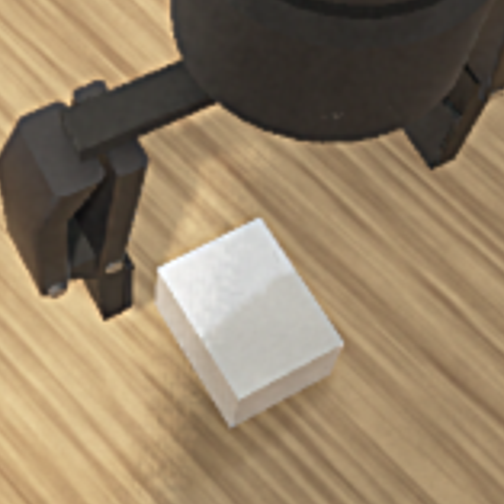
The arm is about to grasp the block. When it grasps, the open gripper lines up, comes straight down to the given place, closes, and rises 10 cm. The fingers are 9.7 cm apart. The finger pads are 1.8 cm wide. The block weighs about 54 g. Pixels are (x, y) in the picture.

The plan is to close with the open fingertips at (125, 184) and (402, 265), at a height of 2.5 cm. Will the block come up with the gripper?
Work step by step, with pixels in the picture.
Way in: clear.
The fingers overlap it by 0.5 cm from their tips.
They meet a corner or a slope.
That's too steep for friction to hold.
Answer: No.
